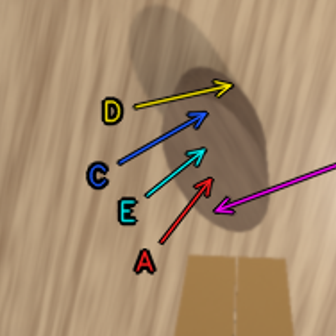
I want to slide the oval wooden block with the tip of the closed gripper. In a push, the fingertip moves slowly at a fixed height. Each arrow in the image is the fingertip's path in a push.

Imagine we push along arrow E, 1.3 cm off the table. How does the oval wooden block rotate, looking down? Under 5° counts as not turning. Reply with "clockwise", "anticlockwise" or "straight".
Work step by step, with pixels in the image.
The push goes from [147, 195] to [203, 150].
In the image, it goes mostly right.
The center of mass is at [218, 144]. Projected to the push's height, it's at [219, 136].
The push's line passes through the center of mass.
Pushing right, through the center of mass, slides it with almost no turn.
Answer: straight
